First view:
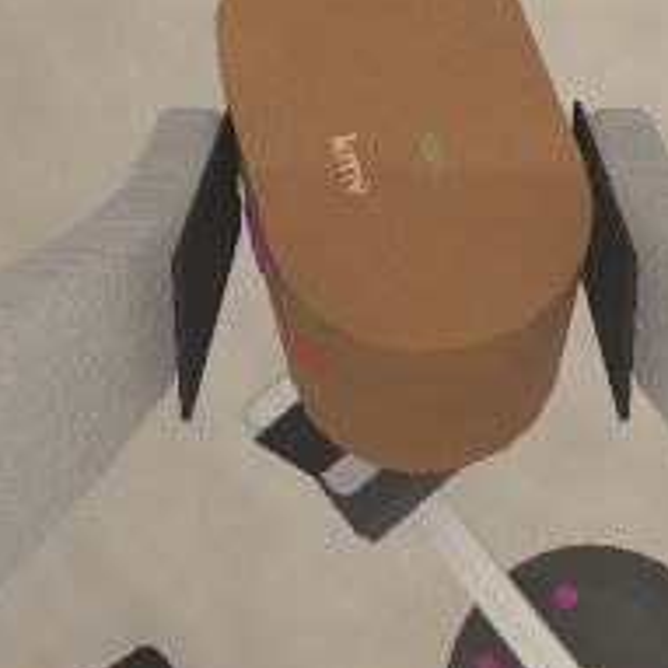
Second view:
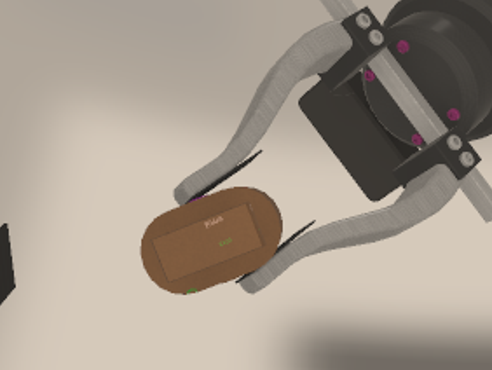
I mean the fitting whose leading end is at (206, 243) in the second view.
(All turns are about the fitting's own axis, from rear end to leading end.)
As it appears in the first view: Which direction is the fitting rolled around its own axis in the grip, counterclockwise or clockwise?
counterclockwise
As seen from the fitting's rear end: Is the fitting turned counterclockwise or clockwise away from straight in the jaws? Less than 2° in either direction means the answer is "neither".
counterclockwise
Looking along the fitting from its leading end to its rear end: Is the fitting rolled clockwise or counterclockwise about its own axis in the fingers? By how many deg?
16.0° clockwise
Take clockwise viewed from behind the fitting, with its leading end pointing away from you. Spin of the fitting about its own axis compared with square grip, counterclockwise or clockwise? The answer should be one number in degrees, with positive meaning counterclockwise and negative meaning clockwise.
+16.0
